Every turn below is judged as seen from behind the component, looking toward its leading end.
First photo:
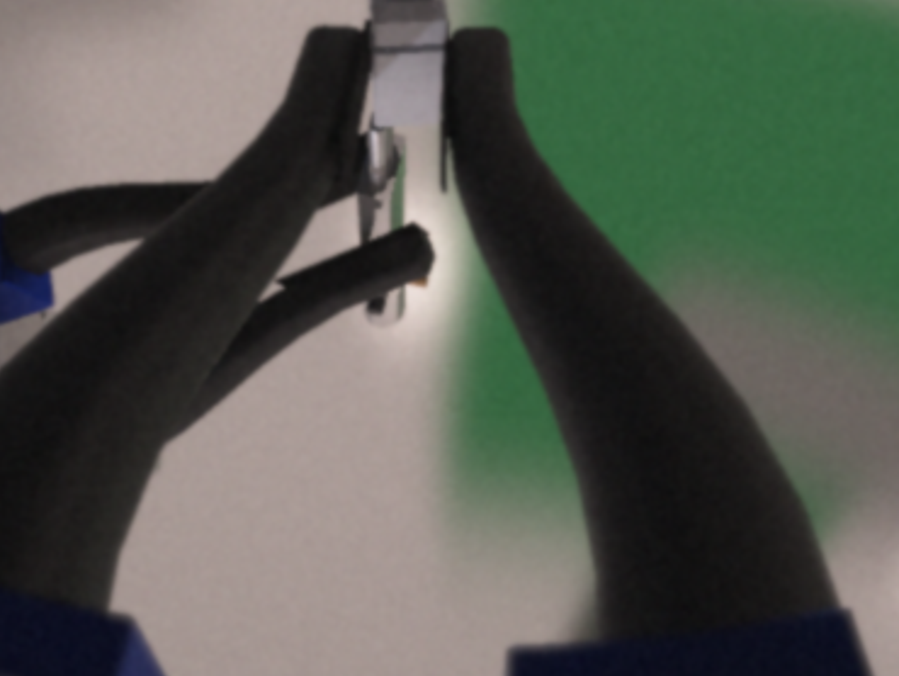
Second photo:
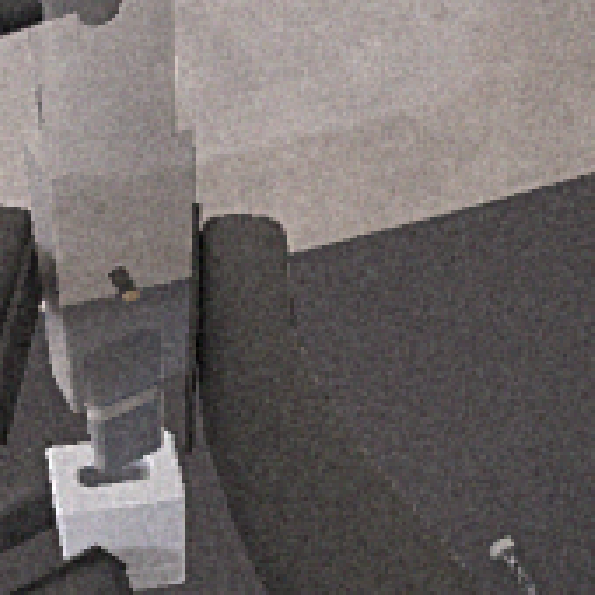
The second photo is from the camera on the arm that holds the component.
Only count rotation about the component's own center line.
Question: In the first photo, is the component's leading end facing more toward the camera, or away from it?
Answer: Toward
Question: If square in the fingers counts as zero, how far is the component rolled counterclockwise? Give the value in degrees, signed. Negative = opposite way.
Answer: 30
